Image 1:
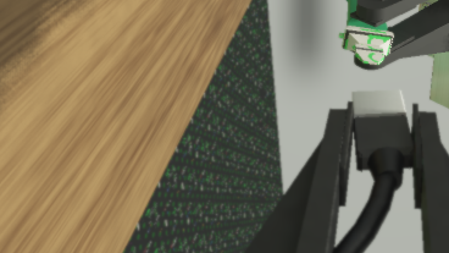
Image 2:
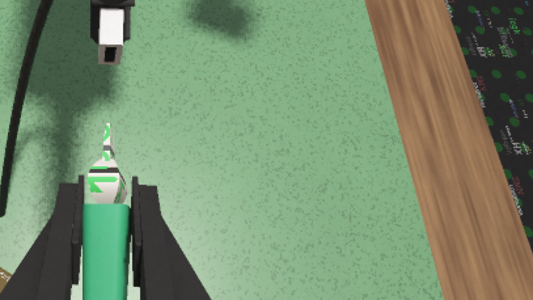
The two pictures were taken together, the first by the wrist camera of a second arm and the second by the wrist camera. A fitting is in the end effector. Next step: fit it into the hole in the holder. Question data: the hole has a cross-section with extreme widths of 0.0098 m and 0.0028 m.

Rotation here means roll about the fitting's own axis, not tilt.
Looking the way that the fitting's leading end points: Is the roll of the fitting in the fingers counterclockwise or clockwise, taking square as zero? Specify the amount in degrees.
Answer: Counterclockwise, 8°
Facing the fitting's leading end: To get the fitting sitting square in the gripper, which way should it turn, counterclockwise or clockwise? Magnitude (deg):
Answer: Counterclockwise, 8°
